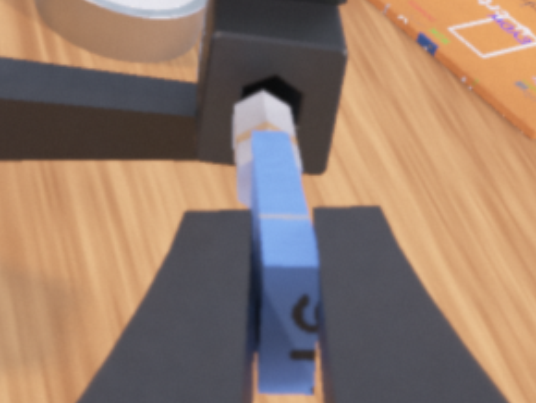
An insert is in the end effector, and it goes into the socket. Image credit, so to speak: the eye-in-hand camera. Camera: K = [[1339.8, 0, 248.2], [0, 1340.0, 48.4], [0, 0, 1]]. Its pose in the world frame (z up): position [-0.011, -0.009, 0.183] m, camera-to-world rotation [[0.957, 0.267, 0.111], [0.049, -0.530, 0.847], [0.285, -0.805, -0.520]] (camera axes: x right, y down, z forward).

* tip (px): (261, 120)
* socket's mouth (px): (270, 107)
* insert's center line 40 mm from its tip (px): (284, 290)
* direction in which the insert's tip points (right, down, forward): [-0.03, -0.25, 0.97]
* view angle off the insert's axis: 17.7°
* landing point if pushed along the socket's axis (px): (259, 97)
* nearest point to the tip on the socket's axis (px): (271, 130)
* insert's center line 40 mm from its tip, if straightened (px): (274, 378)
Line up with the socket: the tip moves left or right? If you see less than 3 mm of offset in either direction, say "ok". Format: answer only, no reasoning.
ok
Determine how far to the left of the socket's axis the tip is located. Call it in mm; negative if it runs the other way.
1.0
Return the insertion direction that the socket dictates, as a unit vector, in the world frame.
[-0.03, 0.99, -0.14]
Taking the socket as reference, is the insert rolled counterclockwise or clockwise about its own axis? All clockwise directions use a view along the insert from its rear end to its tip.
counterclockwise
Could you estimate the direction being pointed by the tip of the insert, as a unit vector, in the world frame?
[0.01, 0.95, -0.31]
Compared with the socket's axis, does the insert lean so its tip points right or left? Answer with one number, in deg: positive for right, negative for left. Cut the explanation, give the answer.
-1.5
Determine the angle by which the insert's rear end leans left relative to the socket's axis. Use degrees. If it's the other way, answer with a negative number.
-1.5
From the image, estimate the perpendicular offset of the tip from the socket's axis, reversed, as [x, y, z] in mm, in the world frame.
[1.4, -0.1, -0.8]
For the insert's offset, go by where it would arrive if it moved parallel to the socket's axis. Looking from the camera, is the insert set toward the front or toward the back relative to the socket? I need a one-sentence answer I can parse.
It is set toward the front.
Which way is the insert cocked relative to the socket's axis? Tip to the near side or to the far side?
far side
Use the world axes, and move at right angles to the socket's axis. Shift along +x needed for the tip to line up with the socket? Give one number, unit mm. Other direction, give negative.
1.4
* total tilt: 10.4°
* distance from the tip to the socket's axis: 1.6 mm
